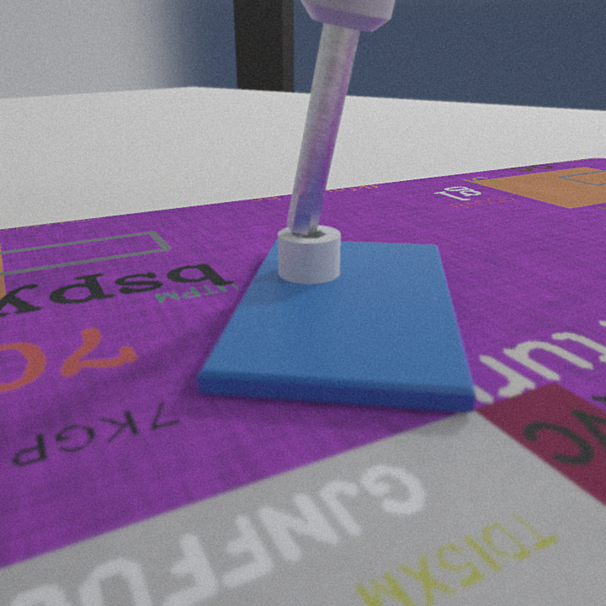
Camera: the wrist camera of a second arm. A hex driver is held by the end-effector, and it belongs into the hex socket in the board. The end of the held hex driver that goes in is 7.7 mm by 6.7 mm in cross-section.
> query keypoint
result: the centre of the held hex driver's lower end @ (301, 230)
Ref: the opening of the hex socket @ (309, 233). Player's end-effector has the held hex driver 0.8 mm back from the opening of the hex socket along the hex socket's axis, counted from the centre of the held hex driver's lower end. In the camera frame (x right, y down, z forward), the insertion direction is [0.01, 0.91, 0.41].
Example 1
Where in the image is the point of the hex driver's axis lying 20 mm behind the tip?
(316, 151)
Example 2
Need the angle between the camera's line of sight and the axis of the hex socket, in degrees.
73°
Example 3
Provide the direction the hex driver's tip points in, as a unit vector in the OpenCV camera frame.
[-0.18, 0.84, 0.50]
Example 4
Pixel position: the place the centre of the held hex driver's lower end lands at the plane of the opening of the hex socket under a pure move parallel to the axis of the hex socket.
(301, 233)
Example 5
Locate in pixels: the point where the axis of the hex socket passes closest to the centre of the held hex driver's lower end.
(309, 230)
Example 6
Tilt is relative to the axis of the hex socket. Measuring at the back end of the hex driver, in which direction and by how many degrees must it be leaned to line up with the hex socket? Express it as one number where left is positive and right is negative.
+11°
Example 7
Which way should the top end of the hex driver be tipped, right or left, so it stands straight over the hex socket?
It should be tipped left.
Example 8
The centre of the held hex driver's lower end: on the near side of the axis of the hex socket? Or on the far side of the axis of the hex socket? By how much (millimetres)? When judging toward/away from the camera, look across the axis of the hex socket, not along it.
far side, 0.2 mm
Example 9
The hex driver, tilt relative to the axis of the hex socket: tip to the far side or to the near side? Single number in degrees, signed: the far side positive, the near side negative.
+7
